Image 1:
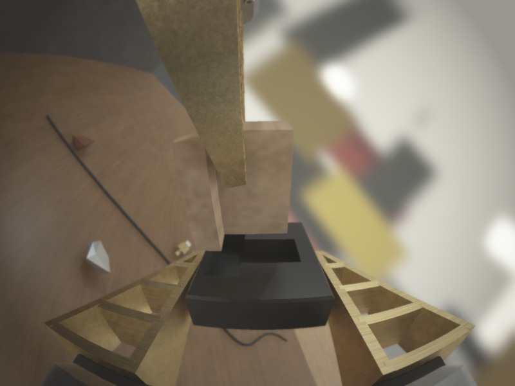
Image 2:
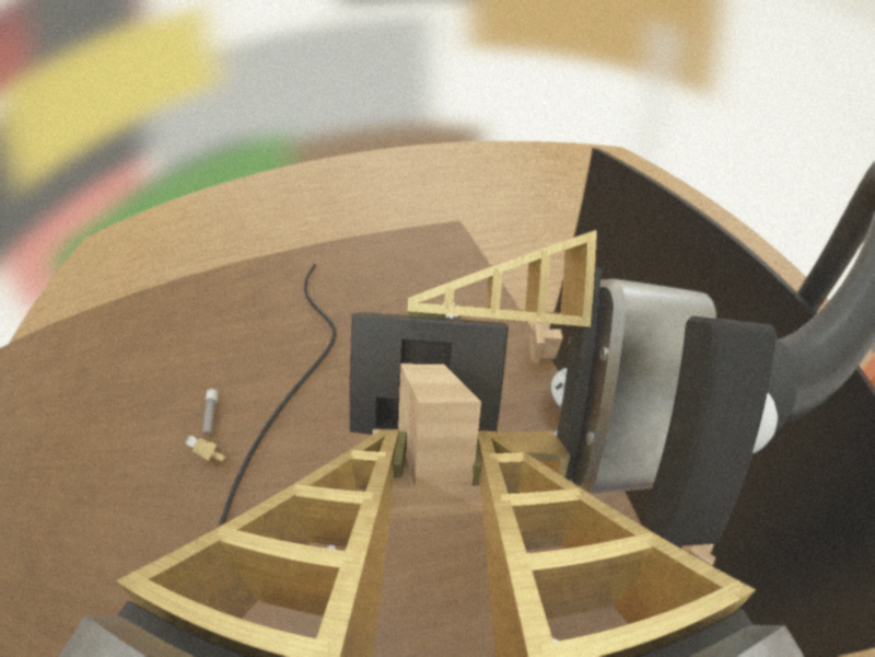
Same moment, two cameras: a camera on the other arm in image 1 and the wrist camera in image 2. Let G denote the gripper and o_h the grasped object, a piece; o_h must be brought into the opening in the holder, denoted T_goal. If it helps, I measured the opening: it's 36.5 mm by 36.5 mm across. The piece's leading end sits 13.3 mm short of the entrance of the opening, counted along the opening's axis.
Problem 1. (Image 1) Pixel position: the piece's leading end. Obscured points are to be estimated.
(244, 221)

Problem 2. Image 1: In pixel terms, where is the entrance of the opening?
(255, 249)

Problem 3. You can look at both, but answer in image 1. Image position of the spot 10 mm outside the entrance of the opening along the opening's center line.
(255, 229)

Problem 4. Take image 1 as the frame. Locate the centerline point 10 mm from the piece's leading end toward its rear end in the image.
(243, 201)

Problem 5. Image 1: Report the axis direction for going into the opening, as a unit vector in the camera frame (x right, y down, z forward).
[0.00, 0.96, 0.28]

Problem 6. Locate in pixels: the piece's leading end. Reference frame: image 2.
(420, 409)

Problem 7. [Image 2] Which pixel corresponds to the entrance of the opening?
(423, 388)

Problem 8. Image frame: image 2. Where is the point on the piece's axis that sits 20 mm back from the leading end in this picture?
(431, 433)

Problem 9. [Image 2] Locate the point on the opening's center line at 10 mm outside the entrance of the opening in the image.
(421, 395)

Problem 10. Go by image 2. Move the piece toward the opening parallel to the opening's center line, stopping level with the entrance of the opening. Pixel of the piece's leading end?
(423, 398)

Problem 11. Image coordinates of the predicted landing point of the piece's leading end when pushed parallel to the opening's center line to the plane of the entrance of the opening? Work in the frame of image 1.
(245, 249)

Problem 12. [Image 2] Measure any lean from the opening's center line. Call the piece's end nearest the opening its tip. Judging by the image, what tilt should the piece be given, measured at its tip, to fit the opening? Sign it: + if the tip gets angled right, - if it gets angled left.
14°

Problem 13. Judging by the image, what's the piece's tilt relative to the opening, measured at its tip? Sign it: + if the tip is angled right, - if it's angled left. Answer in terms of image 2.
-14°

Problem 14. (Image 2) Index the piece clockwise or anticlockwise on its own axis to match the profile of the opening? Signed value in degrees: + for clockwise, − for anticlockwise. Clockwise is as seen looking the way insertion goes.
1

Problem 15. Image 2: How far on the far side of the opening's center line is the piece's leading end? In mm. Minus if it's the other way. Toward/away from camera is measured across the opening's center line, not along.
4

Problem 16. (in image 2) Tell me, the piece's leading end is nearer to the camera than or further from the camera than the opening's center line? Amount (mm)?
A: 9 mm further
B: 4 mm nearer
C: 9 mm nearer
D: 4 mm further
D

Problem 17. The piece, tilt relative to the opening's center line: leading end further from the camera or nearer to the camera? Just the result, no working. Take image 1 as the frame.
further

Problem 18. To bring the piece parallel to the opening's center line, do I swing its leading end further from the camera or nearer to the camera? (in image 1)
nearer
